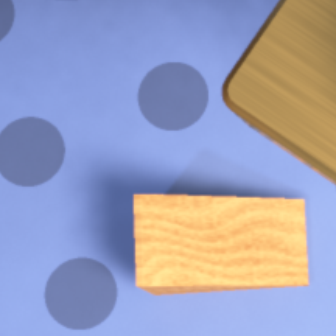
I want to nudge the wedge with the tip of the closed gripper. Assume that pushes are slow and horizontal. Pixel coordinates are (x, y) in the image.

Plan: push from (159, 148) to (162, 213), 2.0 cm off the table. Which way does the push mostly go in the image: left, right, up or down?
down

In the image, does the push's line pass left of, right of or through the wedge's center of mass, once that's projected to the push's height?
Left of it

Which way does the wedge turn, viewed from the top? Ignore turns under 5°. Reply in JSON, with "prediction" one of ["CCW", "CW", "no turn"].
{"prediction": "CCW"}
